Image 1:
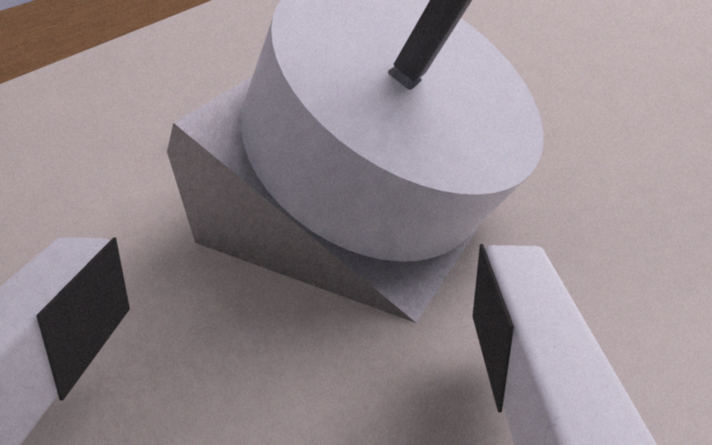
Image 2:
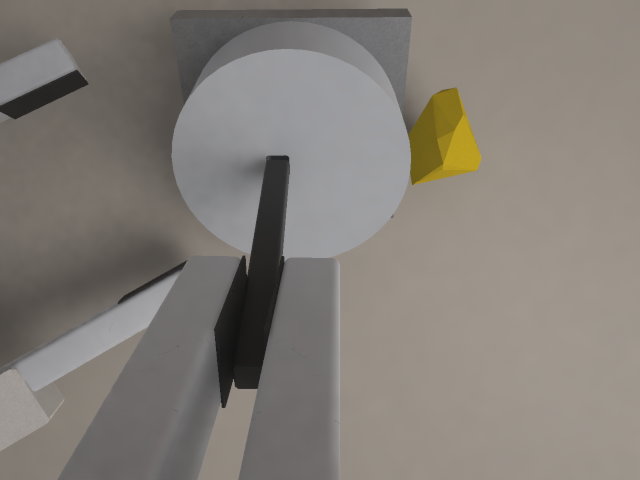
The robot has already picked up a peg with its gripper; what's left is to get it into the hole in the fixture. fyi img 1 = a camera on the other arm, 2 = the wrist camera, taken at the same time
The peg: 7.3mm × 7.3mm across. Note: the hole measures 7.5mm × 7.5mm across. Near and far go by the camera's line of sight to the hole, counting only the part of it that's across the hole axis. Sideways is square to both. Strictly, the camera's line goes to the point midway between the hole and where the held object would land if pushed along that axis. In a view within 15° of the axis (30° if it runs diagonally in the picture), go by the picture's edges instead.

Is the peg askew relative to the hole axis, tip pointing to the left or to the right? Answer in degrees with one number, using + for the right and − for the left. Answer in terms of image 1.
0

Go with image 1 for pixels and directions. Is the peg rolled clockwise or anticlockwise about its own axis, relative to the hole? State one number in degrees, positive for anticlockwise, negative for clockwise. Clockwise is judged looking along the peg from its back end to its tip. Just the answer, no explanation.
0

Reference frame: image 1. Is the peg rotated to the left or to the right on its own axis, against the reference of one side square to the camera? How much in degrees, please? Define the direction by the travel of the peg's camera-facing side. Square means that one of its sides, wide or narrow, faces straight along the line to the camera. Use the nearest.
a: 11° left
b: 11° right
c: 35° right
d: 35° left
a
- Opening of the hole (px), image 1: (405, 75)
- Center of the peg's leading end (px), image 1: (409, 68)
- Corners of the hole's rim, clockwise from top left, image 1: (386, 72), (400, 61), (422, 79), (410, 90)
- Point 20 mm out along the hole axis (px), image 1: (444, 10)
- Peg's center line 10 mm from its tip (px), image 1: (428, 37)
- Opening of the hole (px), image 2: (277, 166)
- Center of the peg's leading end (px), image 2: (277, 169)
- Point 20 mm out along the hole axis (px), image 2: (273, 198)
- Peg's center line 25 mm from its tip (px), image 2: (272, 212)
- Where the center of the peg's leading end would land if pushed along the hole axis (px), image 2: (278, 166)
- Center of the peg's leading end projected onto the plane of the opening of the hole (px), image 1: (405, 75)
